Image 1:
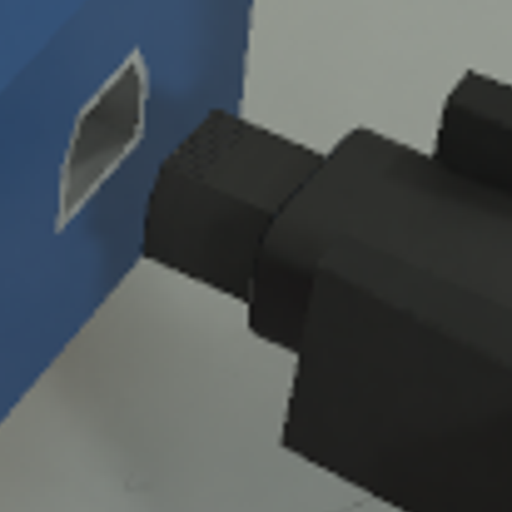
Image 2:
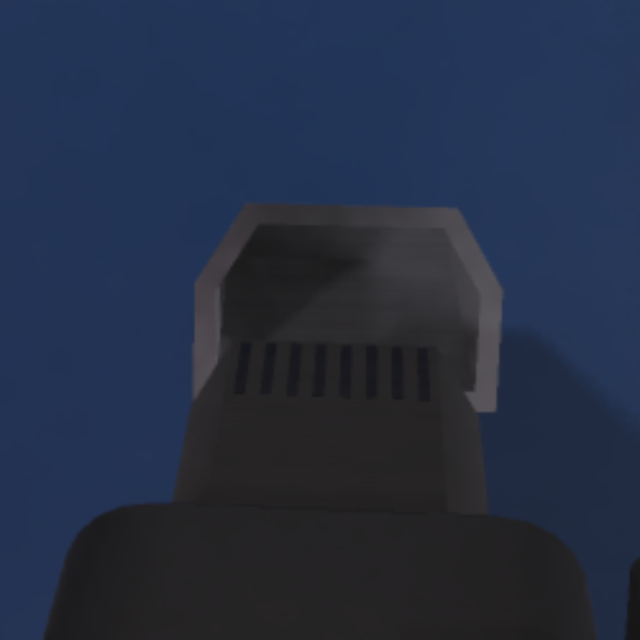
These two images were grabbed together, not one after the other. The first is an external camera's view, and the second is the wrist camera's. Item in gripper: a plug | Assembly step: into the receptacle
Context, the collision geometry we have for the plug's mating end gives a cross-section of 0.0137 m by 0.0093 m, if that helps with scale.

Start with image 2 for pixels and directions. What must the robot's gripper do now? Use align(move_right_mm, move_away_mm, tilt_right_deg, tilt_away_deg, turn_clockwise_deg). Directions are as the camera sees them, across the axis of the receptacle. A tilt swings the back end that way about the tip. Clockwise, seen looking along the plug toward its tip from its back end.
align(1.0, -0.4, 3, -1, 2)
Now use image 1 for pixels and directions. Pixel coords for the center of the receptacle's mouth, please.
[103, 132]
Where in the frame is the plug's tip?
[183, 174]
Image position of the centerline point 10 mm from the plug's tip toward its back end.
[280, 217]
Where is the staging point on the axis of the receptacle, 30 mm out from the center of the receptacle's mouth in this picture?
[404, 247]
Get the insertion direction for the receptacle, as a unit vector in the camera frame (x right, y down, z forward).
[-0.90, -0.37, 0.25]
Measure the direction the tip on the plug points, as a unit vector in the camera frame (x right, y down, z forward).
[-0.87, -0.41, 0.28]
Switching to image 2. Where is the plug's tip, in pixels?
[334, 424]
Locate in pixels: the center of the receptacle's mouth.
[348, 308]
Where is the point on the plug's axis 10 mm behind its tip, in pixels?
[326, 598]
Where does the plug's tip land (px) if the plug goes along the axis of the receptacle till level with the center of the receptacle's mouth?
[330, 315]
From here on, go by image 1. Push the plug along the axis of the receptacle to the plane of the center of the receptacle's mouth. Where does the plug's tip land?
[98, 142]
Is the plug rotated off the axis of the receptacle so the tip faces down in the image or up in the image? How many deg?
3° up
